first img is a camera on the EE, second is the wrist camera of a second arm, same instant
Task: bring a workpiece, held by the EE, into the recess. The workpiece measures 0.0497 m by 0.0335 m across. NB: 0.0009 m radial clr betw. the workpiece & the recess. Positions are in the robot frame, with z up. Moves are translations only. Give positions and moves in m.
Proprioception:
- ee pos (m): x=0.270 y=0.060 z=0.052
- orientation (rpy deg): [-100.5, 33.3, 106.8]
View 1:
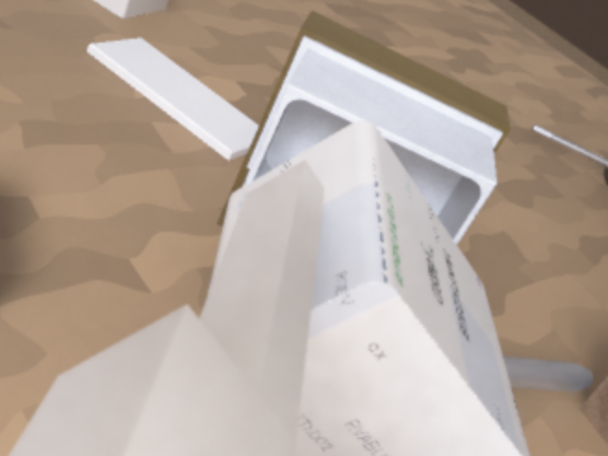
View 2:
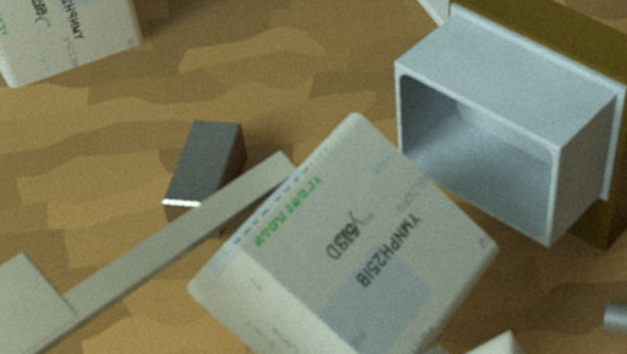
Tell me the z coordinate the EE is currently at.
0.052 m
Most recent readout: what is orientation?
[-100.5, 33.3, 106.8]
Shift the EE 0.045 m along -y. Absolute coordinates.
x=0.270 y=0.015 z=0.052
